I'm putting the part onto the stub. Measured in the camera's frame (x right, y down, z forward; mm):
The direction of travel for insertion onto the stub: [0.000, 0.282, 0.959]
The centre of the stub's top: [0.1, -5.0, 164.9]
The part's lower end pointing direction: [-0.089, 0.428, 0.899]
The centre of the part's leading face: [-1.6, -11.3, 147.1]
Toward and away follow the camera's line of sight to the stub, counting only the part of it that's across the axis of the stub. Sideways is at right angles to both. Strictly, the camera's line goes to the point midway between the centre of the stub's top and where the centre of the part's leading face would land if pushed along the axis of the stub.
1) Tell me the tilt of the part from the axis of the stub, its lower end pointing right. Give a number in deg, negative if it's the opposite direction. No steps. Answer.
-5
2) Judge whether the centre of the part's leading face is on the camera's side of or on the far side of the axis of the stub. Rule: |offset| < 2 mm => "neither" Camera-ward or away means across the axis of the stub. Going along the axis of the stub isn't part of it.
neither
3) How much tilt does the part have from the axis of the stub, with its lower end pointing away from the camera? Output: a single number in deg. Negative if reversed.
-9
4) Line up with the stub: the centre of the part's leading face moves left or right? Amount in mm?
1.6 mm right
